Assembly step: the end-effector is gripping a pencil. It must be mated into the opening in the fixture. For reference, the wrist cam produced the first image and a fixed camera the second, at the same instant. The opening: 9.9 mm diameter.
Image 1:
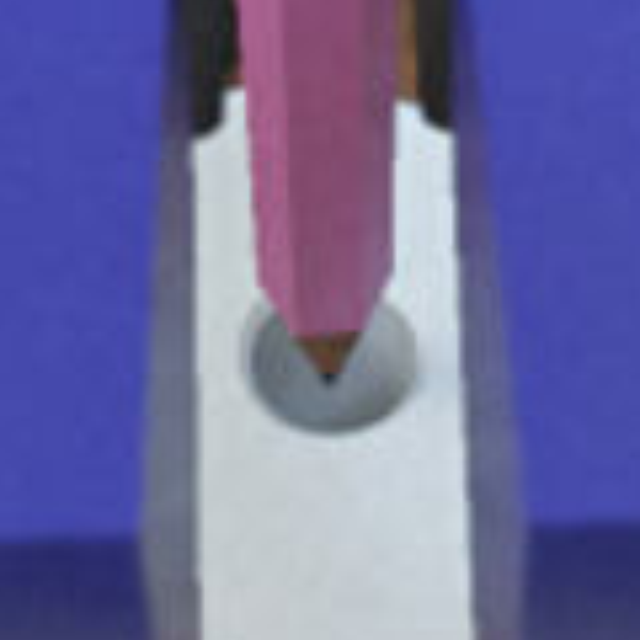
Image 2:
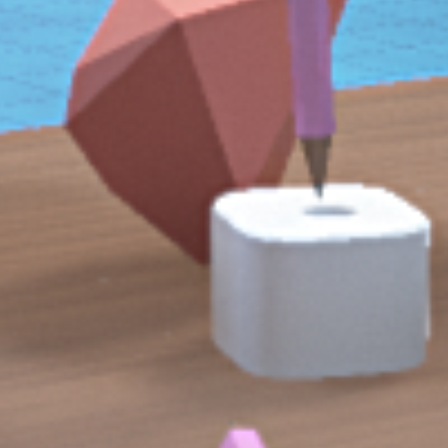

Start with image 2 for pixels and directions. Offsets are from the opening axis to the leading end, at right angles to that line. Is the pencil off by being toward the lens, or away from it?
Away from the lens, 2 mm.
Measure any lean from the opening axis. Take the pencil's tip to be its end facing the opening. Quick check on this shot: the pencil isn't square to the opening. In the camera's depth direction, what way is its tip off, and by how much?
Toward the camera, 2°
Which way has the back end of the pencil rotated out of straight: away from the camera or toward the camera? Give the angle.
Away from the camera, 2°
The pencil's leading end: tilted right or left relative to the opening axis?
right
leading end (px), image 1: (328, 380)
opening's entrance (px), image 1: (334, 350)
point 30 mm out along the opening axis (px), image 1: (314, 50)
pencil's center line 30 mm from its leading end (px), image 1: (321, 118)
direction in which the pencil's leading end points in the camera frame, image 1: [0.02, 0.64, 0.77]
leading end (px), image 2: (319, 199)
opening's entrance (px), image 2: (329, 210)
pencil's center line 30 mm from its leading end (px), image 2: (310, 43)
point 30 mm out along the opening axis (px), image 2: (332, 54)
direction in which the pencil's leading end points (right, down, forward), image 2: [0.06, 0.98, 0.20]
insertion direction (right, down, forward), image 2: [-0.01, 0.97, 0.24]
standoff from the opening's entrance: 2 mm
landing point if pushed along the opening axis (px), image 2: (319, 207)
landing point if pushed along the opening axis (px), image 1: (329, 394)
